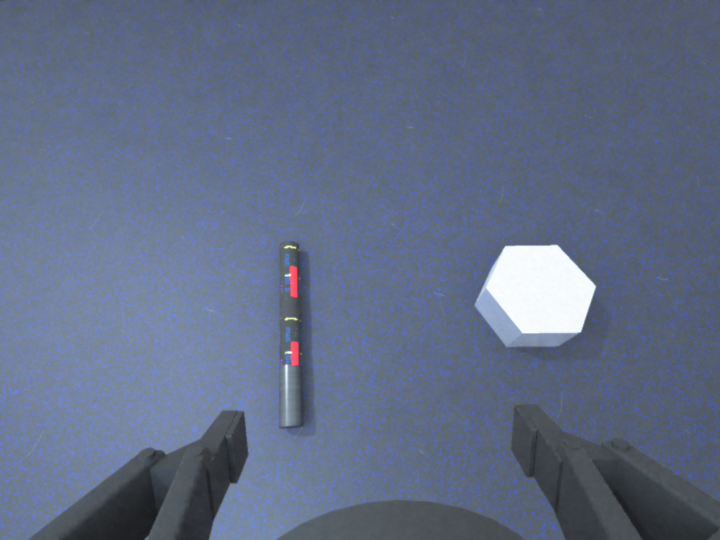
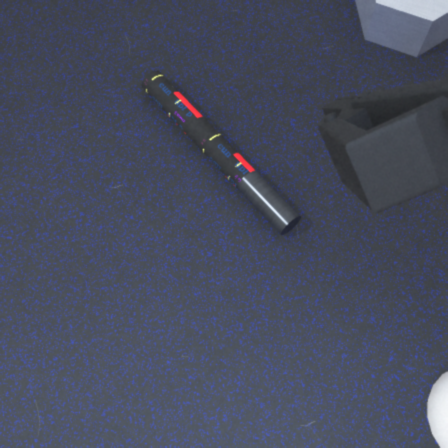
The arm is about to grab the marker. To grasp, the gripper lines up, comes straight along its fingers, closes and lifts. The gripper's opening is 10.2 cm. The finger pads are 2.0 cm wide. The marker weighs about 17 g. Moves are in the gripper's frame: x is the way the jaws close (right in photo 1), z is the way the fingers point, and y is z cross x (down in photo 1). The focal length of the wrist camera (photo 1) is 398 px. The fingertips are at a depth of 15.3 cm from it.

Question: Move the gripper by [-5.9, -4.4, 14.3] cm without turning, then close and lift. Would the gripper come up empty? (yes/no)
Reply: yes

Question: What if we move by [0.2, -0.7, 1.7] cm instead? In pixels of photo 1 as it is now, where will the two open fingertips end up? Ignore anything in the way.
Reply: [261, 391] and [503, 386]

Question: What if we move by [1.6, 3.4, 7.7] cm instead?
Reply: [313, 400] and [486, 396]

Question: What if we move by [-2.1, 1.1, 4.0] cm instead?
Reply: [228, 402] and [437, 398]

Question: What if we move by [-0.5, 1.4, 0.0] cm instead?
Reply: [236, 463] and [496, 458]
